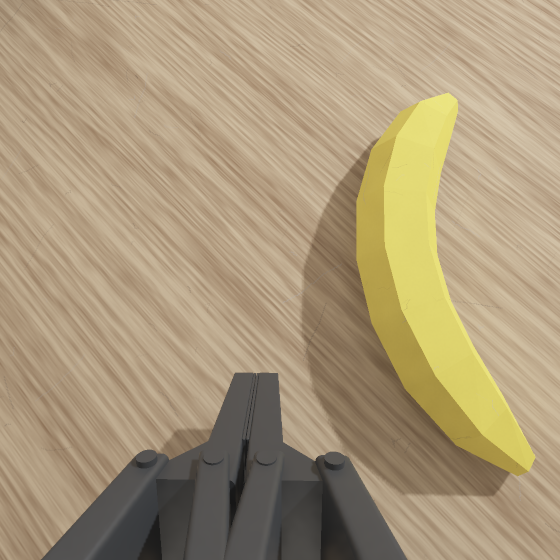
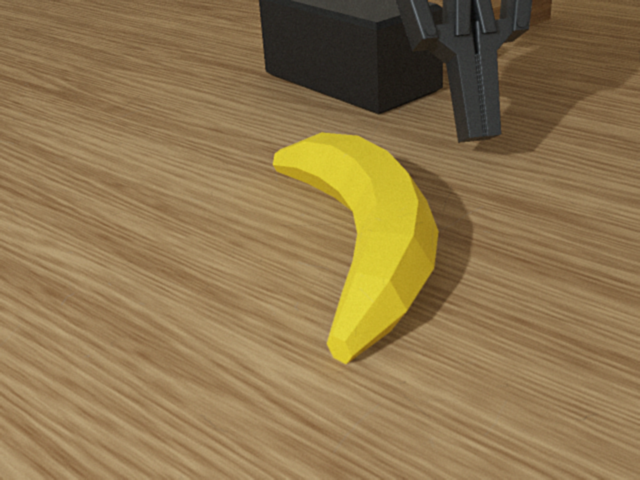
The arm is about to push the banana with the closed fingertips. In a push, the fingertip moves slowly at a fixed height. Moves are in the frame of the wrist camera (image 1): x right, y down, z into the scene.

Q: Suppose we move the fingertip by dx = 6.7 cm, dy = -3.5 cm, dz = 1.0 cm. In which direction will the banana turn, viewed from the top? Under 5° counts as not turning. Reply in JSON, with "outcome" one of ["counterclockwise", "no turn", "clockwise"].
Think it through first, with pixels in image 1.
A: The push goes from [256, 402] to [439, 299].
In image 1, it goes mostly right.
The center of mass is at [418, 257].
The push's line passes below the center of mass.
Pushing right, below the center of mass, turns it counterclockwise.
Answer: {"outcome": "counterclockwise"}
